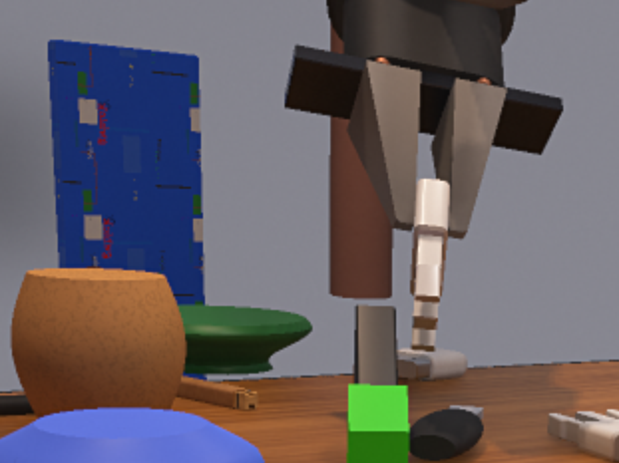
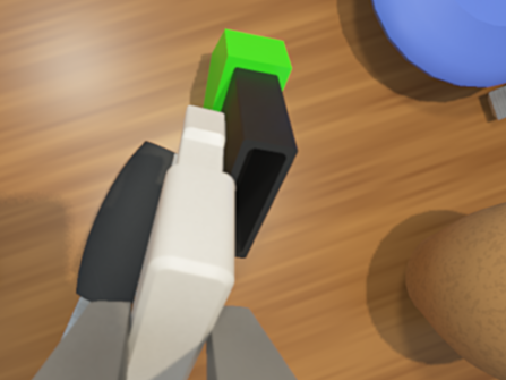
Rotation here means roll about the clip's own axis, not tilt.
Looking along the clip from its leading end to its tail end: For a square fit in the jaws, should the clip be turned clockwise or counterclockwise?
clockwise
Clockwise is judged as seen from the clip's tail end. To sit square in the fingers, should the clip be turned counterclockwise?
yes
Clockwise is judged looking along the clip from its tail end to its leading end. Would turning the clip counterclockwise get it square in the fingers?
yes
